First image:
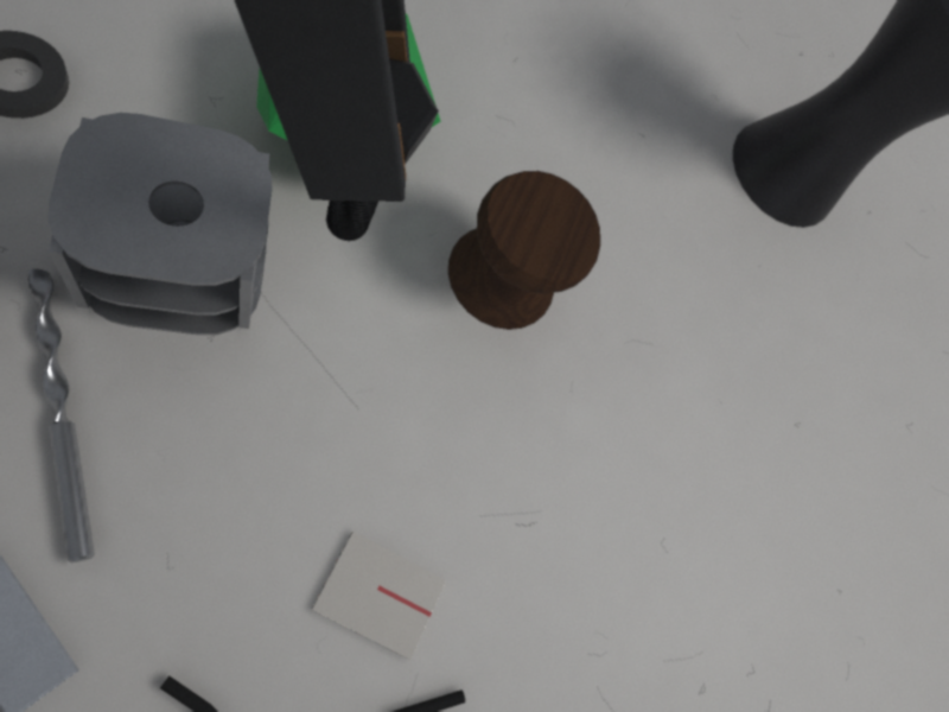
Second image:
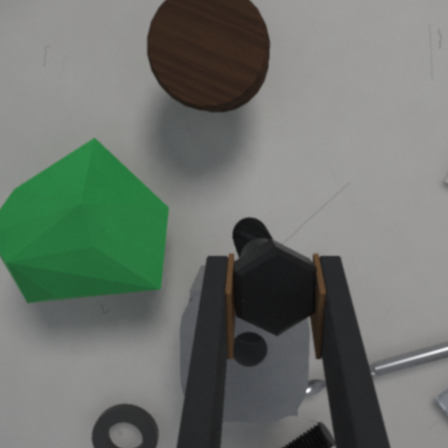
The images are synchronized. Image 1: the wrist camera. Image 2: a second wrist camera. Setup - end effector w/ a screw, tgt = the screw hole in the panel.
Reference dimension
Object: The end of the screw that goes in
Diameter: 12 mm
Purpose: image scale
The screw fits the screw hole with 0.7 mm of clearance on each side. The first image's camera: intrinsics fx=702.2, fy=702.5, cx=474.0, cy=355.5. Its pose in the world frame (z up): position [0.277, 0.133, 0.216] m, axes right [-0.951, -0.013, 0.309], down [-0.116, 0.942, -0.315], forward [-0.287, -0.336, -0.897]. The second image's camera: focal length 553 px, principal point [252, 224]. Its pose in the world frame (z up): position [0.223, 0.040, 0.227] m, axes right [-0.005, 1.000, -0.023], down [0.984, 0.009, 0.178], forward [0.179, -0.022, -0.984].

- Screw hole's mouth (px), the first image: [176, 203]
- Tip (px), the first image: [347, 221]
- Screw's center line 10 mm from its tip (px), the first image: [351, 207]
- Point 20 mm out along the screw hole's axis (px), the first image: [170, 160]
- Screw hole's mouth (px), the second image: [249, 349]
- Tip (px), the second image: [249, 233]
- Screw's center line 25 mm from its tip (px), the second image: [258, 252]
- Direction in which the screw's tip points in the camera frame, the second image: [-0.11, -0.20, 0.97]
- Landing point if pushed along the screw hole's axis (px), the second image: [249, 230]
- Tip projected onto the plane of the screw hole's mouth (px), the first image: [344, 231]
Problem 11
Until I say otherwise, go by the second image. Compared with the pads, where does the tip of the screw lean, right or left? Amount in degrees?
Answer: 7 deg left
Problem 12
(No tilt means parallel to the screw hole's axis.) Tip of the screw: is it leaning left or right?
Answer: Left.
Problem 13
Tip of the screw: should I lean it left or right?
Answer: Right.
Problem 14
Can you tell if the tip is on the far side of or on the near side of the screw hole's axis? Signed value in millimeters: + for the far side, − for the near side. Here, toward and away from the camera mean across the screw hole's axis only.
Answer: -43.6
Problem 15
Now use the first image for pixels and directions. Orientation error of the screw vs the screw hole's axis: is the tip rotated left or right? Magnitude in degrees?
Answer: 2 deg right
